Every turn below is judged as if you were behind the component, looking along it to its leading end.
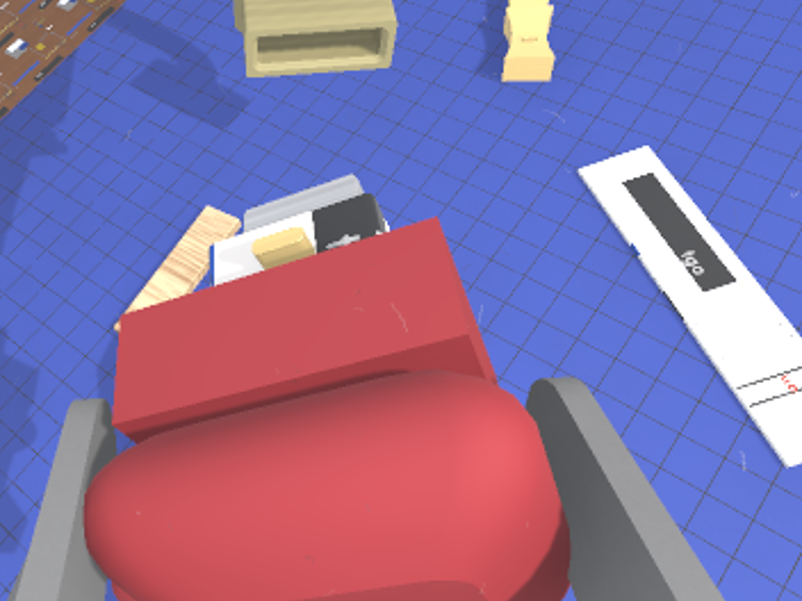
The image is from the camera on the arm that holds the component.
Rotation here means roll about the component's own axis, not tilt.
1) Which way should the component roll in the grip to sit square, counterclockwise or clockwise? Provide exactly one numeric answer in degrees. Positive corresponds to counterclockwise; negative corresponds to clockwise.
-22
